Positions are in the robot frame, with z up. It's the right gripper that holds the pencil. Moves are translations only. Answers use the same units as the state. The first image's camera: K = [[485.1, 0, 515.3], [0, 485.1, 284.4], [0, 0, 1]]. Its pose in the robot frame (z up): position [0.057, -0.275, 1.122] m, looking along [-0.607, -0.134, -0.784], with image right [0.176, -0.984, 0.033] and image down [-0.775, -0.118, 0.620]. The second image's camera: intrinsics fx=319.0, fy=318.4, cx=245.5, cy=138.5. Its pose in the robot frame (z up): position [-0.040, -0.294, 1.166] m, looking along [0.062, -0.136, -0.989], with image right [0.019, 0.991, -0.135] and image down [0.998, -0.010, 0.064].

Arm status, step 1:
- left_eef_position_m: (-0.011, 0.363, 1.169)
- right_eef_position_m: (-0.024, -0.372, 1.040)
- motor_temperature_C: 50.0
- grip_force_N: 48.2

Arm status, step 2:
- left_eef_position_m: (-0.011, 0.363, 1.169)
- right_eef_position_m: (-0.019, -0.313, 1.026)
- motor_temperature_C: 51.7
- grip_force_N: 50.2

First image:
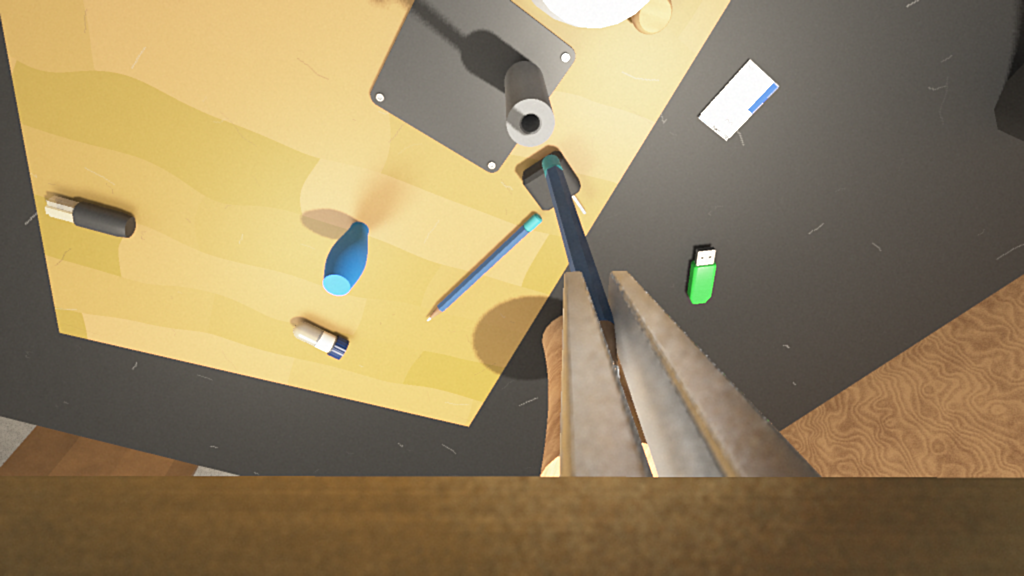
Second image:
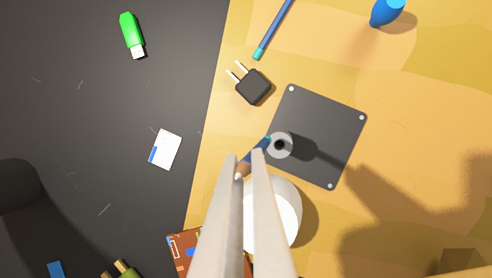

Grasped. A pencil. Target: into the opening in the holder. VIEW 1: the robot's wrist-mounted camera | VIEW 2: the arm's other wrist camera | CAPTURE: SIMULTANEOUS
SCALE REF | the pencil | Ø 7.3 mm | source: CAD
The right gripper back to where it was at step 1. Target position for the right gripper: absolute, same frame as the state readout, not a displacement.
(-0.024, -0.372, 1.040)

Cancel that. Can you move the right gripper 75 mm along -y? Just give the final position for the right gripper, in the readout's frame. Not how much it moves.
(-0.019, -0.388, 1.026)

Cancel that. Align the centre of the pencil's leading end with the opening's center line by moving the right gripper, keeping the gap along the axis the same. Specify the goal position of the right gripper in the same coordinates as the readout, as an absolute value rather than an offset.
(-0.013, -0.305, 1.026)

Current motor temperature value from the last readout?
51.7 C
